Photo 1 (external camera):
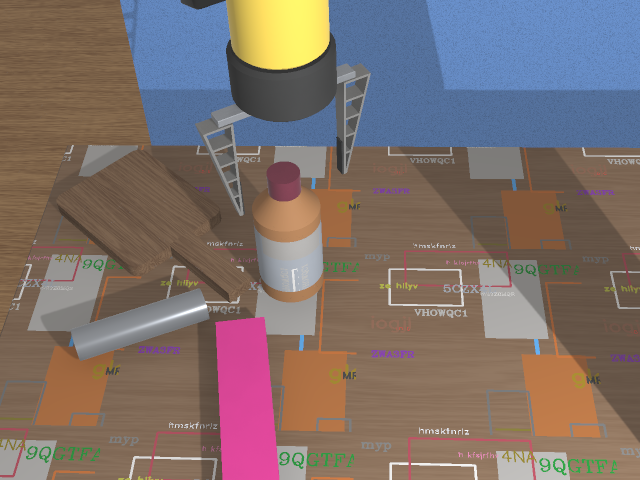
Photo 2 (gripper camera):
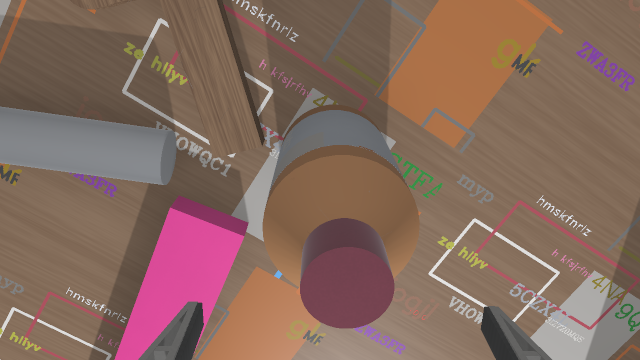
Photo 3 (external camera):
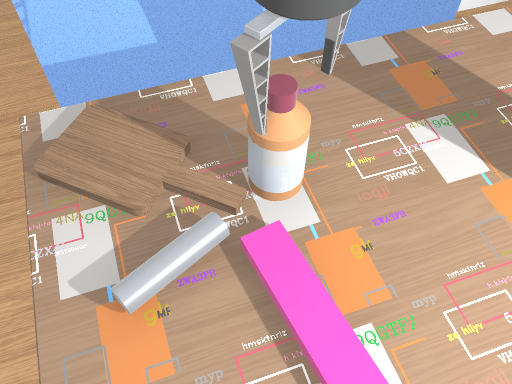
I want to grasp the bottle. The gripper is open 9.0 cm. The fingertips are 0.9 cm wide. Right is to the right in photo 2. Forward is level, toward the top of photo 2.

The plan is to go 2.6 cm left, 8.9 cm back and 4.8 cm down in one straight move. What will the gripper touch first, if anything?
Nothing
